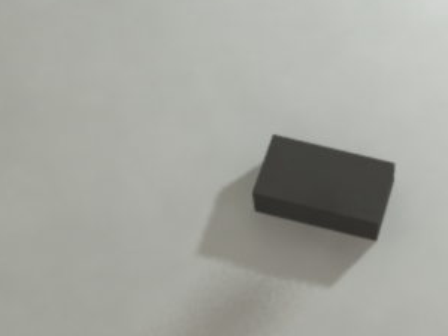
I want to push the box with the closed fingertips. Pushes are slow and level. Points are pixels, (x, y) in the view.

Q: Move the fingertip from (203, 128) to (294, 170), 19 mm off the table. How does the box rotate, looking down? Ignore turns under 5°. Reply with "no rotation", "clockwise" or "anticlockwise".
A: no rotation

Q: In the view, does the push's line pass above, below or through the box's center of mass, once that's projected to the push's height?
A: Through it

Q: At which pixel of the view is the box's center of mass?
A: (324, 187)

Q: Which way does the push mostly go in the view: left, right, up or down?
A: right
